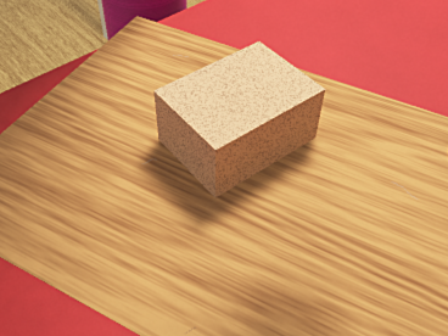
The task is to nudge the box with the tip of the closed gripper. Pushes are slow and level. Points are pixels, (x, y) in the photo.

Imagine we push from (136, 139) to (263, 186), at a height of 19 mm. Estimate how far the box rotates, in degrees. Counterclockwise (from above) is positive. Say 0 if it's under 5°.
23
